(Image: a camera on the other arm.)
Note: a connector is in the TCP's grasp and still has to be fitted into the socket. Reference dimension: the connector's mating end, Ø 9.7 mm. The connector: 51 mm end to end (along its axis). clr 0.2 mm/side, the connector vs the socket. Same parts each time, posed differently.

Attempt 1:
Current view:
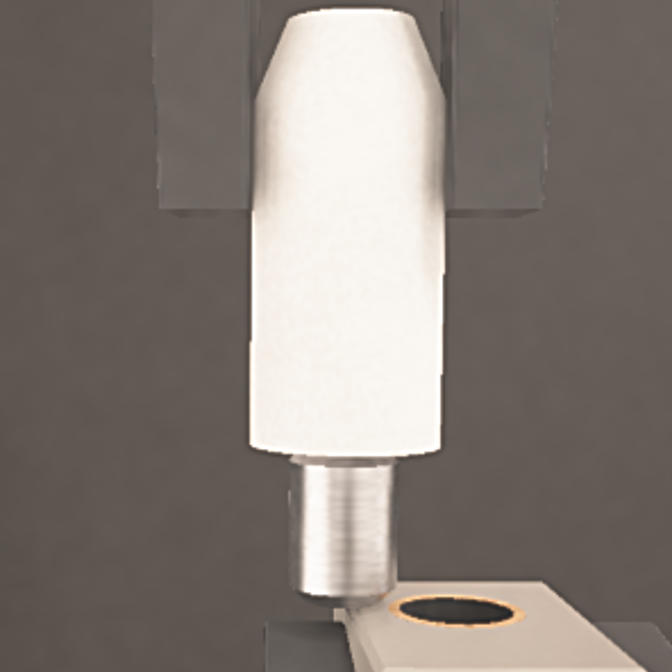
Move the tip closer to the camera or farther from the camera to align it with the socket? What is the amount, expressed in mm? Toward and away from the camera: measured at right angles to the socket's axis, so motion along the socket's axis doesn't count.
0.3 mm closer

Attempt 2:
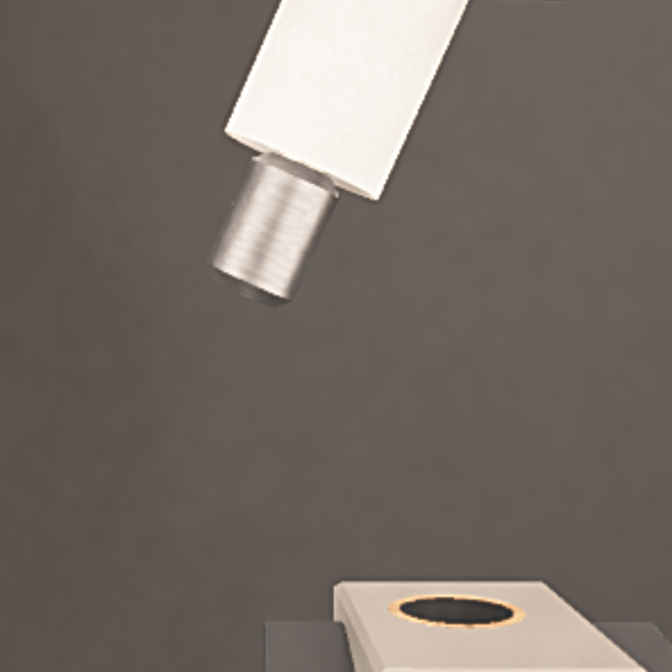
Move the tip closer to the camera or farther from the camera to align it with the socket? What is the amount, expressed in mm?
18.0 mm closer

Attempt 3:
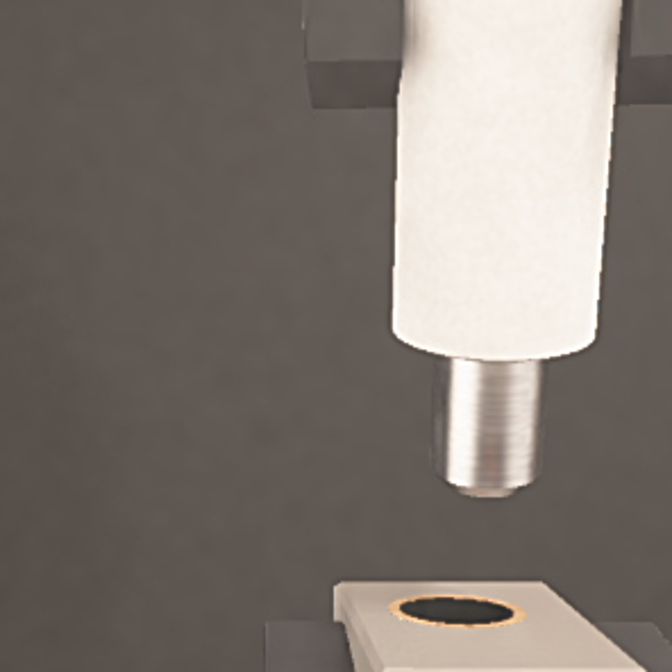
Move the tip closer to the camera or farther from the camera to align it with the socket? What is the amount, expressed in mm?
1.4 mm closer

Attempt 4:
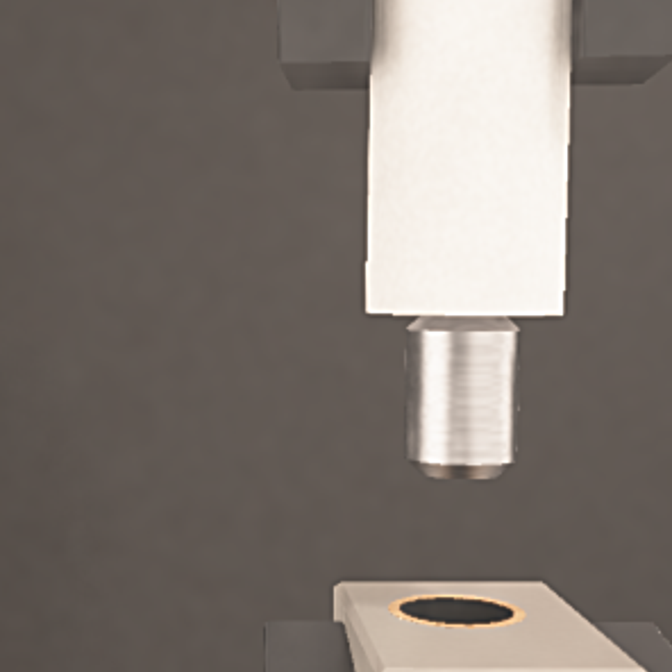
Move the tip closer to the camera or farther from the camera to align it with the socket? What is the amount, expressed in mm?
0.0 mm

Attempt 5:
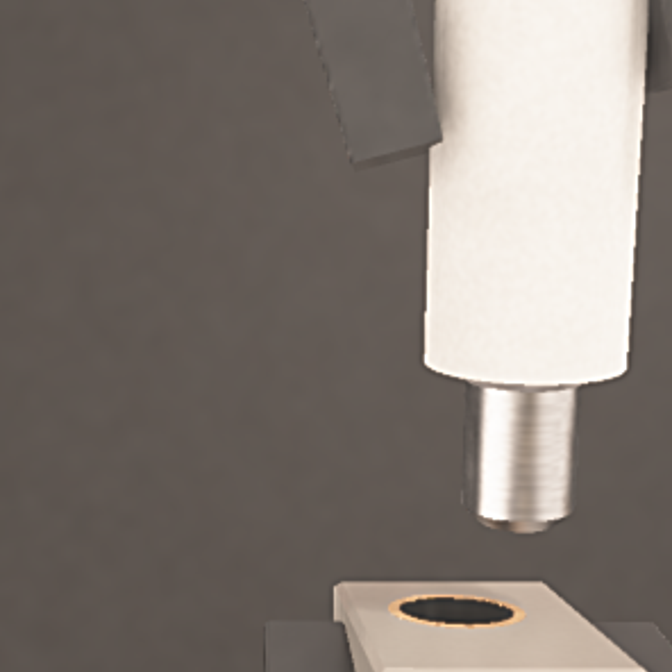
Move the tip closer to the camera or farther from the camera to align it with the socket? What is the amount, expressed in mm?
1.3 mm closer

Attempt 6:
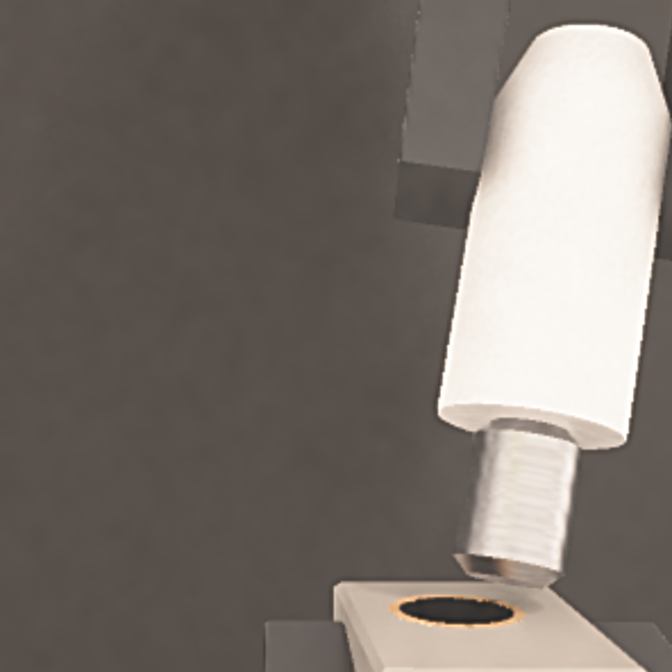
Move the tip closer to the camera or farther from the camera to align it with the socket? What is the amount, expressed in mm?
1.4 mm closer

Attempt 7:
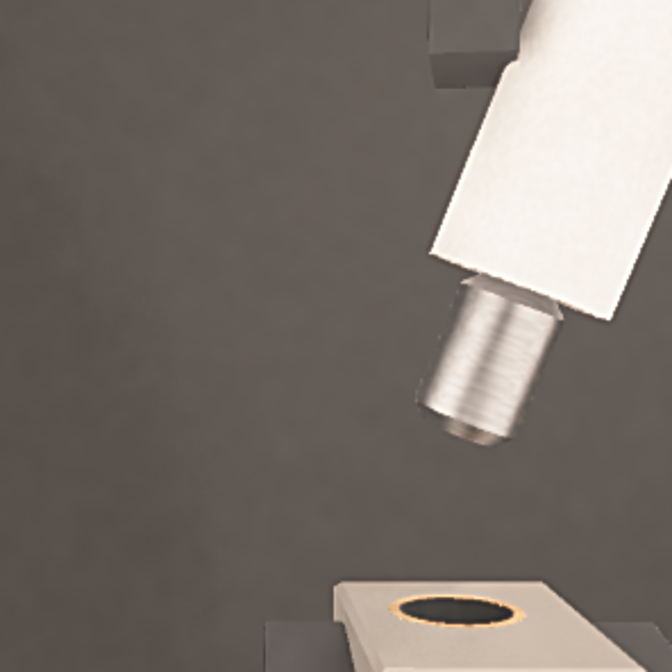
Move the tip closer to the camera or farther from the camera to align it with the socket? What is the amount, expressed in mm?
4.0 mm closer

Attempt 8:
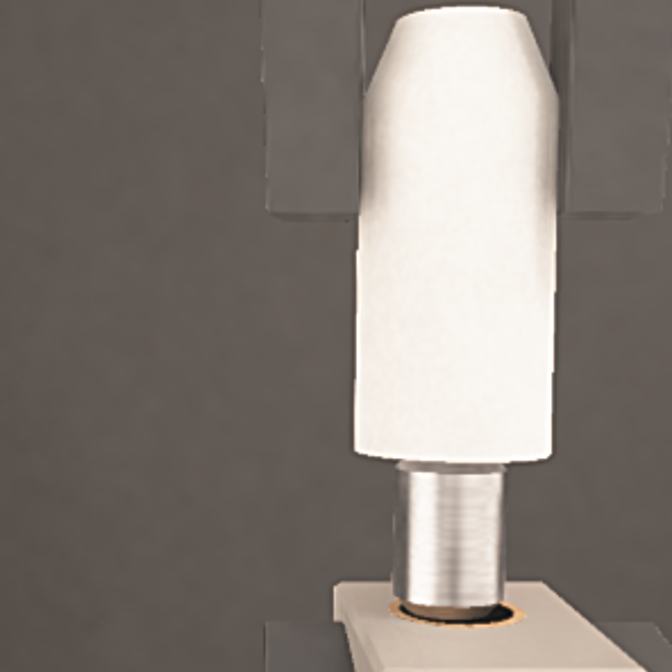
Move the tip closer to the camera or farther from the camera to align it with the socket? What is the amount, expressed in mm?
1.3 mm farther
